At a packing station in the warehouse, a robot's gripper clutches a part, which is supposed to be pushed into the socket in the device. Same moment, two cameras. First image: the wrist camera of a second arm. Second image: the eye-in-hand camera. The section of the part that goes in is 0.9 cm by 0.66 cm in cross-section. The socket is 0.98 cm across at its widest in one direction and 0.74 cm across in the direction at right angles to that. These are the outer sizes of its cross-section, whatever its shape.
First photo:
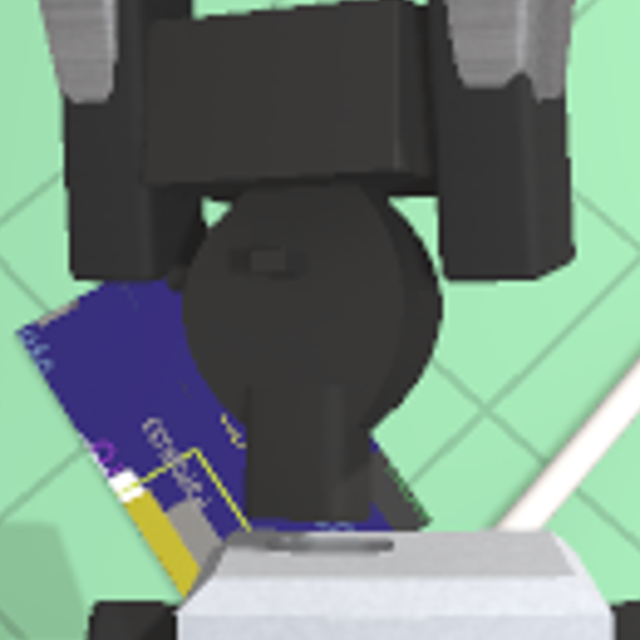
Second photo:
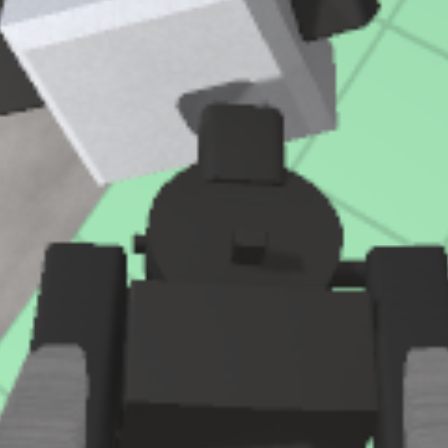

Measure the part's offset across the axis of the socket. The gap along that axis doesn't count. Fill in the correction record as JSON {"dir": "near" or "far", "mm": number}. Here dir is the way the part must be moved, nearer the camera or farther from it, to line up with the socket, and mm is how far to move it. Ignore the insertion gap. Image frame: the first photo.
{"dir": "near", "mm": 0.9}
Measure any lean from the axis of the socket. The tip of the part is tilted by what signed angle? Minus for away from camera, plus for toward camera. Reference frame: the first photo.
+7°
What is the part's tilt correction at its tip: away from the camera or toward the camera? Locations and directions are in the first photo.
The tip needs 7° away from the camera.
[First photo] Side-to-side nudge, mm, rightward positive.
1.6 mm
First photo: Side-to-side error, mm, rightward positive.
-1.6 mm
